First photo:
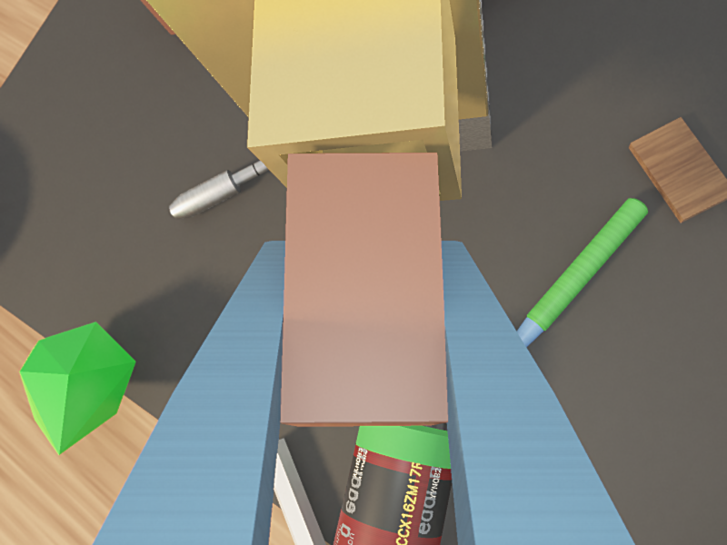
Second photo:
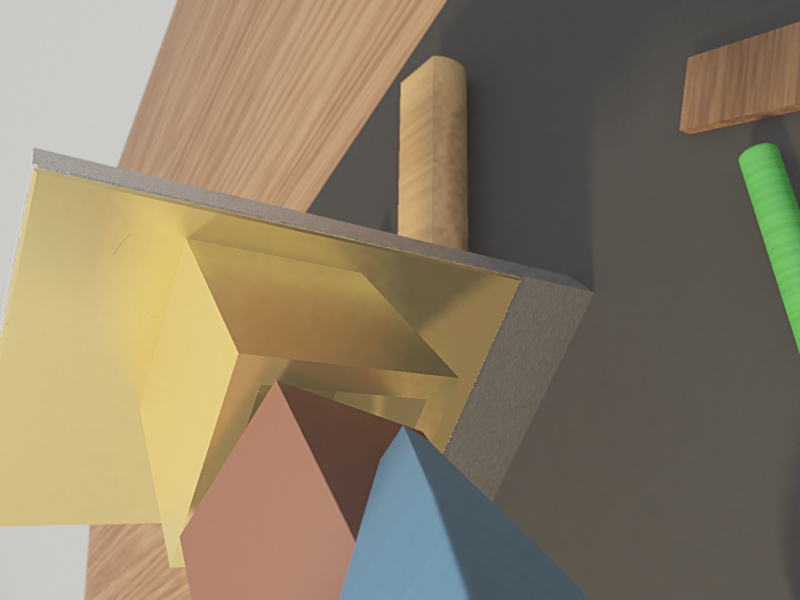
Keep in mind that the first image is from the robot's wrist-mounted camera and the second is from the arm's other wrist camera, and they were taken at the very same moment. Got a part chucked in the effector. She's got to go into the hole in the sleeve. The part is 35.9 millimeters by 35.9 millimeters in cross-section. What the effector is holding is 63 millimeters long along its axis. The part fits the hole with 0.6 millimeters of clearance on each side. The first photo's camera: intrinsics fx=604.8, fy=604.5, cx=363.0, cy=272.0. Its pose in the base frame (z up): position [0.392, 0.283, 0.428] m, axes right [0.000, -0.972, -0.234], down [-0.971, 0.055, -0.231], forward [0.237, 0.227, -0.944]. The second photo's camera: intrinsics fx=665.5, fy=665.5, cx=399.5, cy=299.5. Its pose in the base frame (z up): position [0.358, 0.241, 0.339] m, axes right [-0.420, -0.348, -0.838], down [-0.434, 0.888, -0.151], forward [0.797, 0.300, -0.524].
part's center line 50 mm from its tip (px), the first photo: [364, 369]
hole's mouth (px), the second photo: [320, 469]
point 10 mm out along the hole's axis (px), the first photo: [365, 210]
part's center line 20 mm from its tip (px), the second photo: [340, 554]
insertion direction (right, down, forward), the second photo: [-0.42, -0.43, 0.80]
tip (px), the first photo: [362, 182]
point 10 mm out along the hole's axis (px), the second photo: [337, 502]
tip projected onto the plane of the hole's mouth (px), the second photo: [301, 468]
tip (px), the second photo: [307, 480]

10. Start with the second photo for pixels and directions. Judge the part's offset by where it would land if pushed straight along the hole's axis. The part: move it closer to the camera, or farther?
Farther

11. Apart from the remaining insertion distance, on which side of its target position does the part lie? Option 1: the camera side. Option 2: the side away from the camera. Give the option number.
1
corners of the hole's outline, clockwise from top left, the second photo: [260, 384], [427, 399], [368, 536], [207, 543]
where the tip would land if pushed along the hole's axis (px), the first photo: [362, 169]

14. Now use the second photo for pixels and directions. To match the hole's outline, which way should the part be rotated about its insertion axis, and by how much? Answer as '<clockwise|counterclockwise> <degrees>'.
counterclockwise 14

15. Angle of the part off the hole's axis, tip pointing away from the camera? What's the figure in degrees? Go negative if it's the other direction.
1

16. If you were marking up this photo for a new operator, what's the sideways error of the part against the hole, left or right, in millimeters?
Left, 3 mm
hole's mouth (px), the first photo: [365, 175]

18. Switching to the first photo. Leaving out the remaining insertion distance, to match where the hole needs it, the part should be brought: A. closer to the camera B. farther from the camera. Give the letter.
B

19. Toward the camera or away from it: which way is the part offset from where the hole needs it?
Toward
